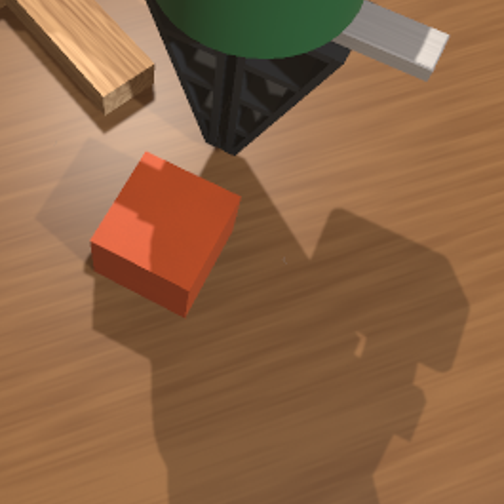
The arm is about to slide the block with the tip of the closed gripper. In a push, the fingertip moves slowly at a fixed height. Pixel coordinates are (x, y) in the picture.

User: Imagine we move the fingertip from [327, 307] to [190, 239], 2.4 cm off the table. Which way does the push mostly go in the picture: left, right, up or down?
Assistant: left

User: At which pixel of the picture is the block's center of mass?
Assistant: [165, 235]

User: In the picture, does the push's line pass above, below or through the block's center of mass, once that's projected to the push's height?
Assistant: Through it

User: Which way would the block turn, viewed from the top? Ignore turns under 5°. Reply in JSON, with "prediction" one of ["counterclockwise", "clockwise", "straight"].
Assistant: {"prediction": "straight"}
